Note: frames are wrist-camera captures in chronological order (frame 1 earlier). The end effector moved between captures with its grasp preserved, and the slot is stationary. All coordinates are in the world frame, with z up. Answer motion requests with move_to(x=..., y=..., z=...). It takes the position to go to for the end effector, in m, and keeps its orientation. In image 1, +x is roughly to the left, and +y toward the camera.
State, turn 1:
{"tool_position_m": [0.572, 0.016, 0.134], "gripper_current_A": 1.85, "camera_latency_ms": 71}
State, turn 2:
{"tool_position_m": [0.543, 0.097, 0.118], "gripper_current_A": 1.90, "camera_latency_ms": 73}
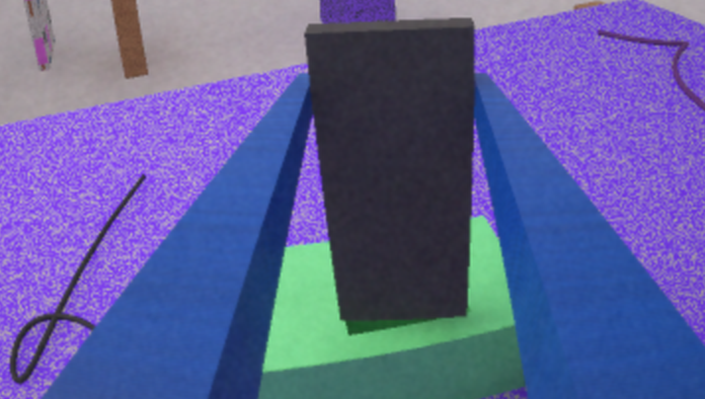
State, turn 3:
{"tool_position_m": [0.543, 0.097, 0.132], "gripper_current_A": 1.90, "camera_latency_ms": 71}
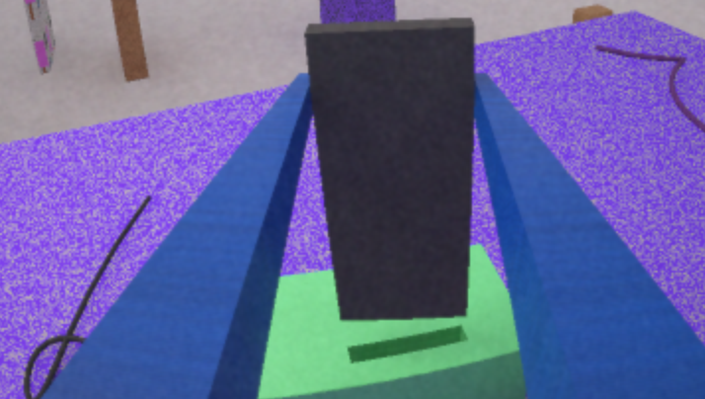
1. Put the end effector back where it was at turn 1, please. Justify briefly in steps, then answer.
Now at [0.543, 0.097, 0.132]
Move by [0.029, -0.081, 0.002]
x: 0.543 + 0.029 = 0.572
y: 0.097 - 0.081 = 0.016
z: 0.132 + 0.002 = 0.134
So: move_to(x=0.572, y=0.016, z=0.134)
